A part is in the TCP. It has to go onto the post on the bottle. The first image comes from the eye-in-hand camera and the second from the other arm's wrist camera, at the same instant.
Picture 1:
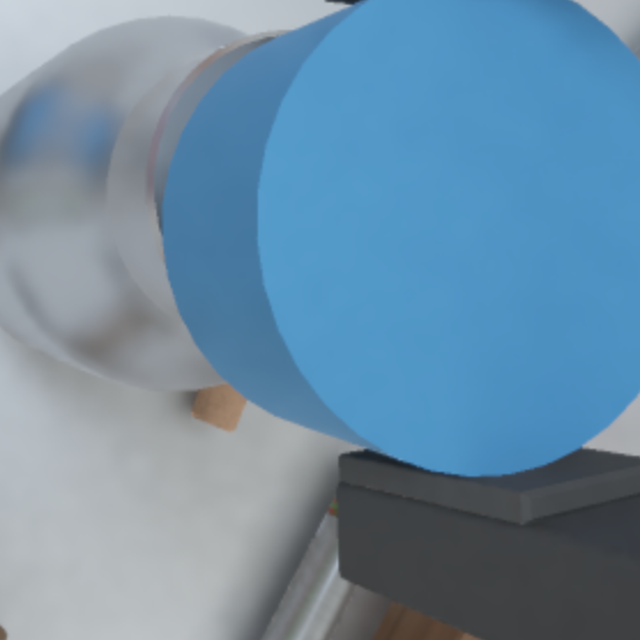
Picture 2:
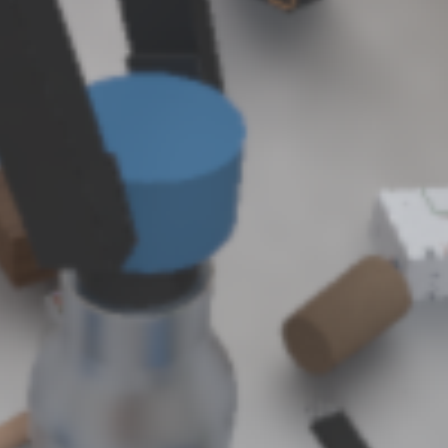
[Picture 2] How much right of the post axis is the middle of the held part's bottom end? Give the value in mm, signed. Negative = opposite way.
1.5

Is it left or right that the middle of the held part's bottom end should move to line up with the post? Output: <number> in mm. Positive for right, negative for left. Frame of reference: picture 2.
-1.5

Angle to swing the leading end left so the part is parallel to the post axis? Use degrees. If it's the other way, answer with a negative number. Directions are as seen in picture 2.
0

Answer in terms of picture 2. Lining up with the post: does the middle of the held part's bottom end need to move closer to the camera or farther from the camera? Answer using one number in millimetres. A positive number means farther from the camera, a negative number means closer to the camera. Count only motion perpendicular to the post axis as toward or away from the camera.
-4.0

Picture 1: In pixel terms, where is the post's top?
(301, 188)

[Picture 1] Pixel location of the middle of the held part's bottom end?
(355, 226)

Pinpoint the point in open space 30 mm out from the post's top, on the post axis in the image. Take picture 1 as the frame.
(452, 171)

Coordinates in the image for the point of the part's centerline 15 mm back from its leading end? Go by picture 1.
(435, 223)

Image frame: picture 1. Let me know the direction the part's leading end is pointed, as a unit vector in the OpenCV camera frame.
[-0.33, 0.04, 0.94]

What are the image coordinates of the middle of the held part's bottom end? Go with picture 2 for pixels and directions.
(146, 212)

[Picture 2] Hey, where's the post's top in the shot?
(137, 264)

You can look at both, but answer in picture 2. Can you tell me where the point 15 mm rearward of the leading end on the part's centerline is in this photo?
(148, 156)

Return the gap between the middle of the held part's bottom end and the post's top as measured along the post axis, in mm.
11.7

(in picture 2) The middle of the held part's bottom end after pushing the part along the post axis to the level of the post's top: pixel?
(144, 252)

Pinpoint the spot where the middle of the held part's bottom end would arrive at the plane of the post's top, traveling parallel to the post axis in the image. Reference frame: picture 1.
(304, 228)
